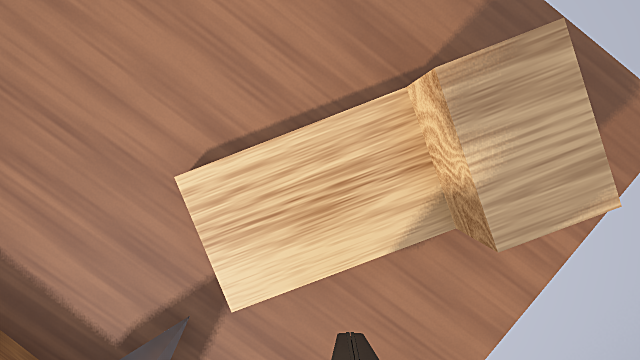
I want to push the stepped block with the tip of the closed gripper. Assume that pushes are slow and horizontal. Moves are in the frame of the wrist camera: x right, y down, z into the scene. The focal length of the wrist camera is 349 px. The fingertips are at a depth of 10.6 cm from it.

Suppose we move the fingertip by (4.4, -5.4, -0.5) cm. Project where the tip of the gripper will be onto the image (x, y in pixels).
(503, 161)

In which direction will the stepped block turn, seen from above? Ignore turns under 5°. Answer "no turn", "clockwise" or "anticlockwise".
anticlockwise
